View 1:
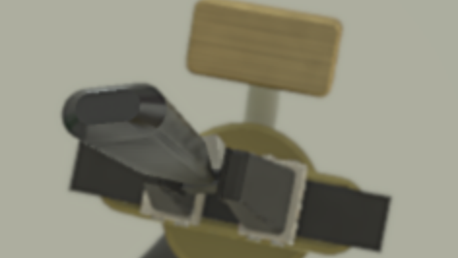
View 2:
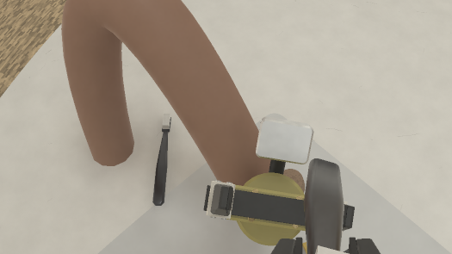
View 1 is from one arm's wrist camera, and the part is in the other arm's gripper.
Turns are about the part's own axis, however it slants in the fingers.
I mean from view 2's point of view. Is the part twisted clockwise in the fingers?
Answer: yes
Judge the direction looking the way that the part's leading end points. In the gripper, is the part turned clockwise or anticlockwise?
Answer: clockwise
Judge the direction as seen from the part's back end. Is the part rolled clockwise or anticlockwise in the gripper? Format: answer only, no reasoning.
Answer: clockwise
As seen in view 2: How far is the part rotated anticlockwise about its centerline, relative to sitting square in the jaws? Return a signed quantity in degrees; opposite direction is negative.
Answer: -16.4
